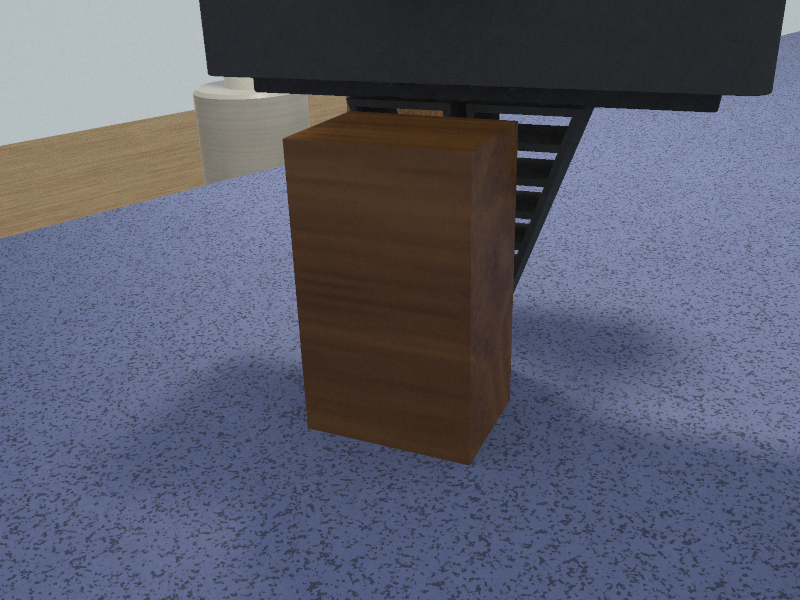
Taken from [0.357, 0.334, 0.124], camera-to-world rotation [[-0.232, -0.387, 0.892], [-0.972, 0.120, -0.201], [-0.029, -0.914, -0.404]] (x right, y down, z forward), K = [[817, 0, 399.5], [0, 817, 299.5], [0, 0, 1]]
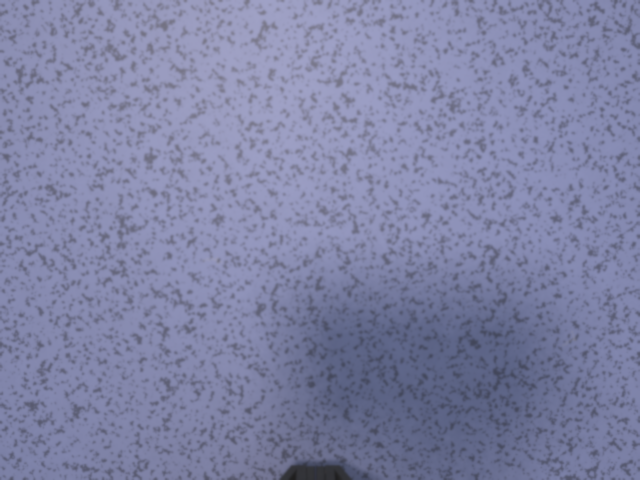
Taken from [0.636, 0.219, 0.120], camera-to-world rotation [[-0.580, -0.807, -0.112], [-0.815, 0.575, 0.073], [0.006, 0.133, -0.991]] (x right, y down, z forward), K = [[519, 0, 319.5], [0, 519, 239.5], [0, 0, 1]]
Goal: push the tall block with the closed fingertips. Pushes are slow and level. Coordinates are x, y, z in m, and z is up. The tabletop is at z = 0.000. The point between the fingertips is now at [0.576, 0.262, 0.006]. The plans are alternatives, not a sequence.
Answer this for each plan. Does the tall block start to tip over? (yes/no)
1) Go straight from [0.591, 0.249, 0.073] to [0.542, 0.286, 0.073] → yes
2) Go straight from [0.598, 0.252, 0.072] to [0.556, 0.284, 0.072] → yes
